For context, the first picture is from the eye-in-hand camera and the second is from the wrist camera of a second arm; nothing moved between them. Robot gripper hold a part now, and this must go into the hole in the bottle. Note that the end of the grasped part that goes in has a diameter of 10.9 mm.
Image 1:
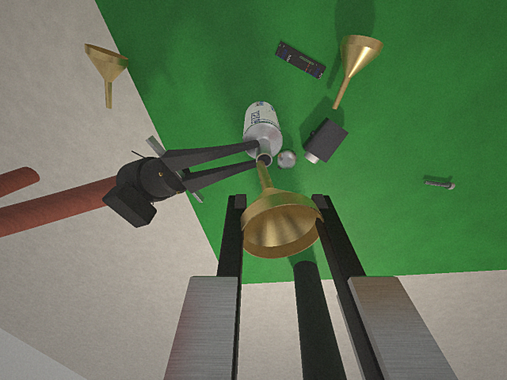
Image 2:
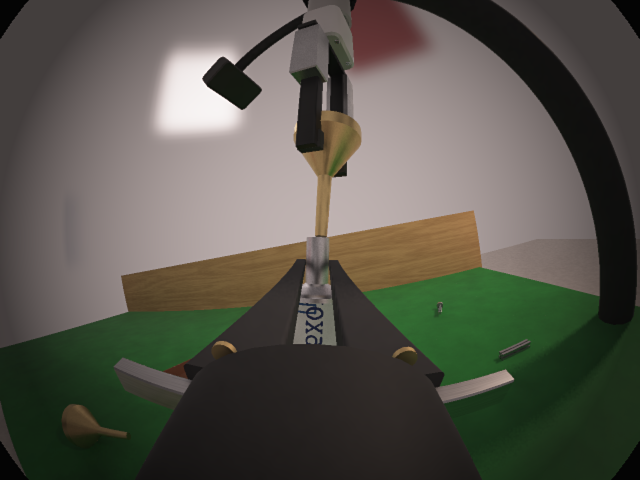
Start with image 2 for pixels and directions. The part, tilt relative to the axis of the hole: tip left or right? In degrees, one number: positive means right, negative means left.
-2

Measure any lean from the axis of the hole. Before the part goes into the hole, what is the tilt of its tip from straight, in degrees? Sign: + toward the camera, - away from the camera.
+7°

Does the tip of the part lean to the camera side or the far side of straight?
It leans to the camera side, by 7°.

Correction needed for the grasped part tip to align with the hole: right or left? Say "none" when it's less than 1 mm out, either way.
Left

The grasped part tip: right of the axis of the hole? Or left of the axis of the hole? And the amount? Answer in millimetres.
Right, 1.9 mm

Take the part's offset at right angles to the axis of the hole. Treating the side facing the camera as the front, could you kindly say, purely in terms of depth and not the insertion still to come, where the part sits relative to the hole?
In front of it
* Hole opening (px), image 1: x=264, y=160
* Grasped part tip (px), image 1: x=260, y=164
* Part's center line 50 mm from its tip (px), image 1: x=270, y=195
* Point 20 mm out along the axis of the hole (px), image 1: x=265, y=171
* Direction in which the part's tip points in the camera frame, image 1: [-0.13, -0.63, 0.77]
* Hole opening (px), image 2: x=318, y=237
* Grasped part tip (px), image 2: x=320, y=236
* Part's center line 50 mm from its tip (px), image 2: x=325, y=172
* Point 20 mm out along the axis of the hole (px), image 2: x=319, y=210
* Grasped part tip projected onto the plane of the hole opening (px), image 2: x=320, y=237
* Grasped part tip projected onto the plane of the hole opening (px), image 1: x=260, y=163

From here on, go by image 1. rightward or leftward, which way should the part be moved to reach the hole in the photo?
rightward
